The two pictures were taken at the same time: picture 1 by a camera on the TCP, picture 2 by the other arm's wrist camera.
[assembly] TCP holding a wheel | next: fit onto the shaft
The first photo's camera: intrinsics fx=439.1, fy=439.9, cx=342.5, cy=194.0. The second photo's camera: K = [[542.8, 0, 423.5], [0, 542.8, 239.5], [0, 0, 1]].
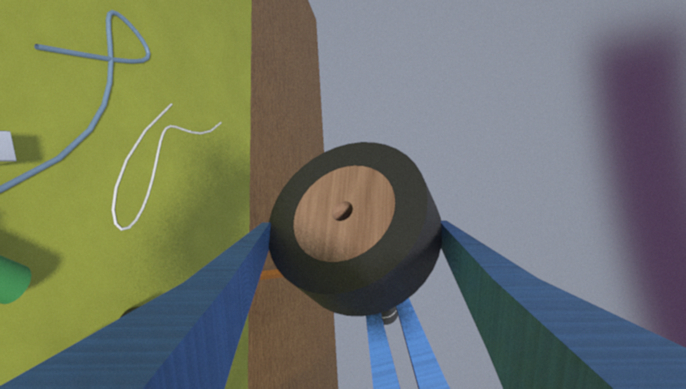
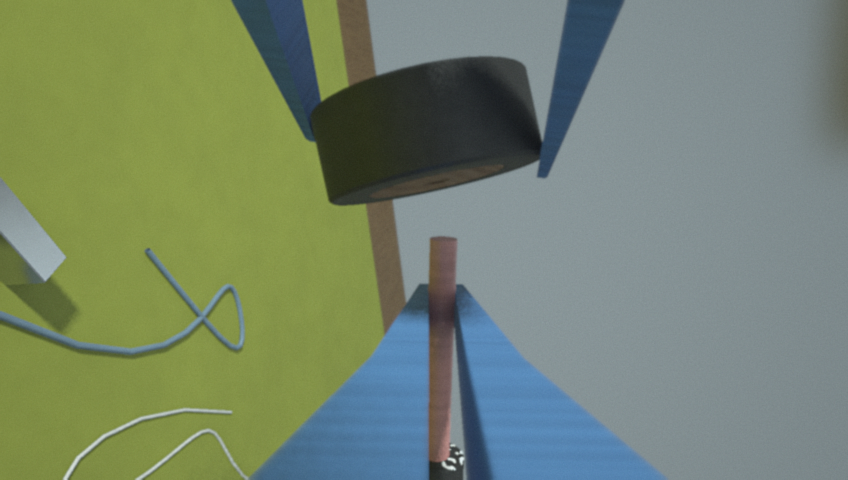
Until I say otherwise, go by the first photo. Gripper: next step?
Swing the wheel's back end 15° to the right and 10° toward the viewer, pivoting on its leading end. Move the wheel 2.2 mm to the right and 2.8 mm toward the viewer. Then slide it straight on.
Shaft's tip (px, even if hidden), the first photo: (376, 259)
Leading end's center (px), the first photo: (365, 240)
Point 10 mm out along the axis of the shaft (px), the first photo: (374, 250)
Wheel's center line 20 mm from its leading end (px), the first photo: (343, 211)
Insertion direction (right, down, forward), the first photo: [0.12, 0.44, 0.89]
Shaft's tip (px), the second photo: (443, 238)
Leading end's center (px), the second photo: (436, 182)
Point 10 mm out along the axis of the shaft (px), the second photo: (445, 197)
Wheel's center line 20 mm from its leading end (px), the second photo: (418, 101)
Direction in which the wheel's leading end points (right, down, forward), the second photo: [0.21, 0.98, 0.00]
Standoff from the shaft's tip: 13.2 mm
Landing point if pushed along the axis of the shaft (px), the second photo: (435, 236)
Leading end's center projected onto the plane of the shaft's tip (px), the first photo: (368, 253)
